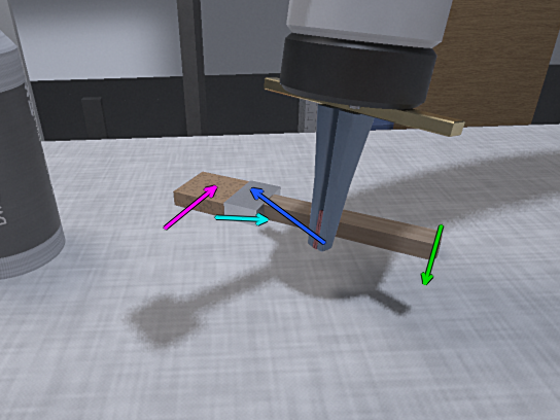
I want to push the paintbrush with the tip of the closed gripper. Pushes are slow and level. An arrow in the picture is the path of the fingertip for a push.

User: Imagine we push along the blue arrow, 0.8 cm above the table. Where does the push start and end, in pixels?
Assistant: From (323, 242) to (252, 189)

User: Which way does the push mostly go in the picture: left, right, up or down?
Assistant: left

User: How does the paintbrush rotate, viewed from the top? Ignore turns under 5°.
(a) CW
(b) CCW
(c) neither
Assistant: c
